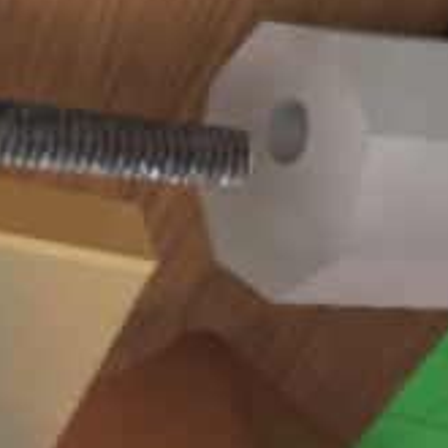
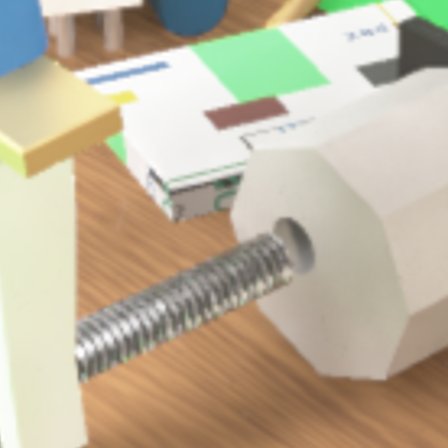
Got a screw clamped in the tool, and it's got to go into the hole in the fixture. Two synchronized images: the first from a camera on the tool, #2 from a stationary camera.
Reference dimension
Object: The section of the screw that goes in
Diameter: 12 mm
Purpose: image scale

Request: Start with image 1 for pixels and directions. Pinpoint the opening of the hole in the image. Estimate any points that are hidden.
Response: [286, 130]
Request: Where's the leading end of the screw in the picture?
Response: [238, 160]
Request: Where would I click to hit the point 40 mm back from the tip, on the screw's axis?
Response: [34, 135]
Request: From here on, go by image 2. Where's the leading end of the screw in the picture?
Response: [276, 258]
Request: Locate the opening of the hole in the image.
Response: [293, 245]
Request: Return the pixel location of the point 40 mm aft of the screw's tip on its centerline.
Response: [119, 333]
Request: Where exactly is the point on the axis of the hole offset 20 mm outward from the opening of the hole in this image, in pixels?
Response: [220, 281]
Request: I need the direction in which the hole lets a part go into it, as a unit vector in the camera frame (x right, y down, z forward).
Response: [0.71, -0.36, 0.61]
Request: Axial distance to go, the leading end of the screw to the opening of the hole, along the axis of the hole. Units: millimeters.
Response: 9.2 mm
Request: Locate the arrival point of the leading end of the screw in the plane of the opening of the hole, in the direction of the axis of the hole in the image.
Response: [310, 241]
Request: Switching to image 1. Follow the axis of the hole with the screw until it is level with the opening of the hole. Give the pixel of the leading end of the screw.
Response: [283, 163]
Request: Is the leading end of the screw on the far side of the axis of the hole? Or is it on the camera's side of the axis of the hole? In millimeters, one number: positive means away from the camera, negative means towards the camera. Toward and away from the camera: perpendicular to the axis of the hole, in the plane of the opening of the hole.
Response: 0.2
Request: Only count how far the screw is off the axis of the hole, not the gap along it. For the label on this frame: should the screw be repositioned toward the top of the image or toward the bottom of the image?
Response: Top
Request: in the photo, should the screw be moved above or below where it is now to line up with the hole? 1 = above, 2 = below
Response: 1
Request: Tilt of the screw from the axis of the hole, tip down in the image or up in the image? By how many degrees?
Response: Down, 3 deg
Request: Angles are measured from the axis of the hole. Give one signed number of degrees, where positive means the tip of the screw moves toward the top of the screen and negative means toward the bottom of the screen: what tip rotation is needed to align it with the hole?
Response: 3
